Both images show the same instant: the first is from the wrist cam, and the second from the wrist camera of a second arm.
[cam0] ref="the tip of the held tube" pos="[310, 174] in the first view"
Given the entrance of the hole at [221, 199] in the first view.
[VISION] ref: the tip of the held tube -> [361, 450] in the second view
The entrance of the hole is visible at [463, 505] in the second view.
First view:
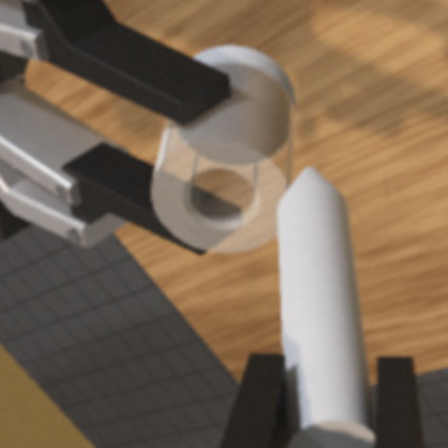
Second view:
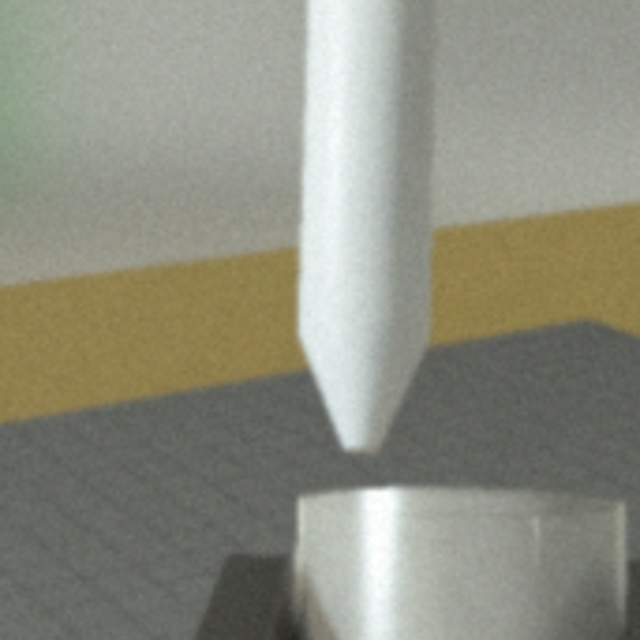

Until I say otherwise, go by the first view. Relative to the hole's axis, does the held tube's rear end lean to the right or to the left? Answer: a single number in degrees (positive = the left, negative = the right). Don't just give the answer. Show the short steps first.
Tip at [310, 174]
50 mm back along its center line: [323, 339]
If it were straight, that would be at [304, 340]
The difference has a component of 18.8 px to the right
At about 5.68 px/mm, that's 18.8 / 5.68 = 3.3 mm
Its rear end leans asin(3.3 / 50) = 4° that way, so its tip points to the left
So: -4
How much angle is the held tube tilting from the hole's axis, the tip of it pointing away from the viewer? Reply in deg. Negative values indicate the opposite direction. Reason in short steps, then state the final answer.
If it were straight, the held tube would be seen about 35° from end-on
It's seen about 35° from end-on
Its rear end leans 35 - 35 = 0°
So: 0
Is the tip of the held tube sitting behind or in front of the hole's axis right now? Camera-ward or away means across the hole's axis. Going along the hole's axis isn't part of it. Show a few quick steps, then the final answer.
The first view: tip at [310, 174], hole at [221, 199]
The second view: tip at [361, 450], hole at [463, 505]
Let g be the gap along the axis, d the offset away from the first view's camera, and s the offset to the right in the first view
s ≈ 18.7 mm
In the first view it looks -8.1 mm out along the axis: 0.6 g + 0.8 d - 0.05 s = -8.1
In the second view it looks 5.8 mm out along the axis: 1.0 g + 0.02 d - 0.09 s = 5.8
Solving: g = 7.8 mm, d = -14.8 mm
So: In front
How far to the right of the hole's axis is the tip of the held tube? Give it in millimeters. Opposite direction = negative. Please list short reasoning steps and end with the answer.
Tip at [310, 174], hole at [221, 199]
Gap along the axis ≈ 7.7 mm
Pushed straight in, it lands at [310, 153]
Its miss has a component of 84.7 px to the right
Scale that way ≈ 4.54 px/mm
Offset = 84.7 / 4.54 = 18.7 mm
So: 18.7
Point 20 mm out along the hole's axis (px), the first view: [213, 256]
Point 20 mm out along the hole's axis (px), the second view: [466, 301]
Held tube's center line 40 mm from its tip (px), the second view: [370, 100]
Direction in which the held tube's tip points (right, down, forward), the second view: [-0.01, 0.99, -0.16]
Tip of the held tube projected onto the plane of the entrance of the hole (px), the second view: [359, 520]
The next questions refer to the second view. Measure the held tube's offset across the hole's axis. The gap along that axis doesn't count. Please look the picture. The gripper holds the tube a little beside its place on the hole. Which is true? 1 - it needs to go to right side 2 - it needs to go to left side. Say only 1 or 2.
1
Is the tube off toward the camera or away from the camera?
away from the camera
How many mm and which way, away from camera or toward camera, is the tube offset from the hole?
21.3 mm away from the camera.
